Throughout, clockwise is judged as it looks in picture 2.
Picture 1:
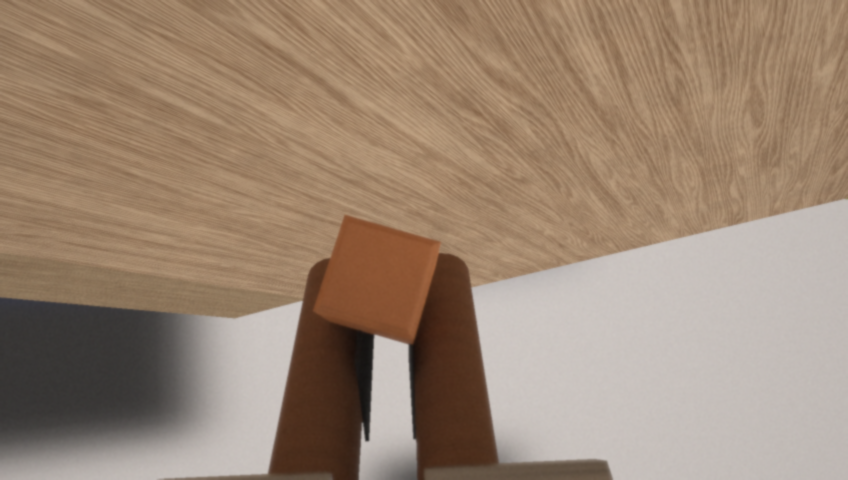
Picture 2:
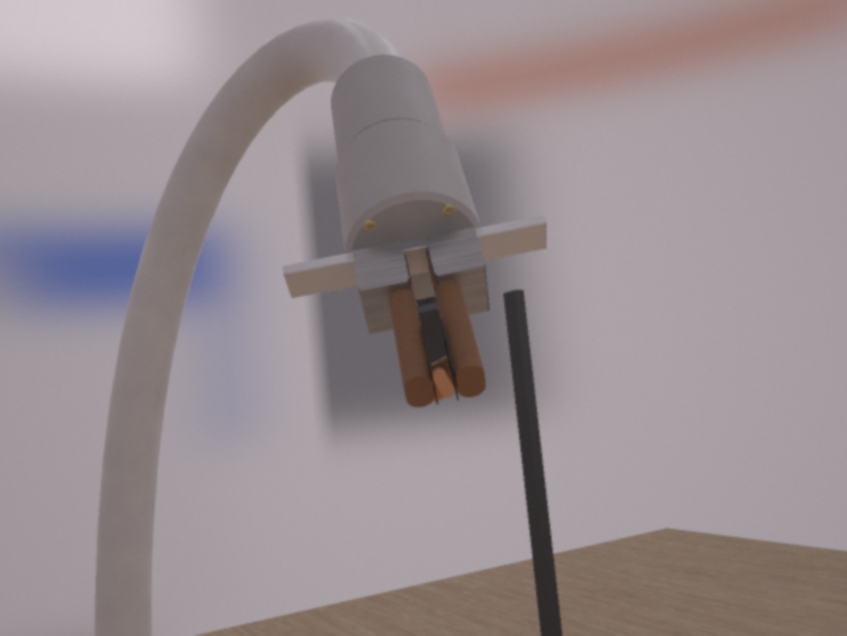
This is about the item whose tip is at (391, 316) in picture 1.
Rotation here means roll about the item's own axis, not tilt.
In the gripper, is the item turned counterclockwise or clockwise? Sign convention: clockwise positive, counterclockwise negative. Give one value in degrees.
-18
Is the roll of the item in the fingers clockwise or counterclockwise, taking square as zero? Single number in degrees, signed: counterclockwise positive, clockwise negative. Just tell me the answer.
18
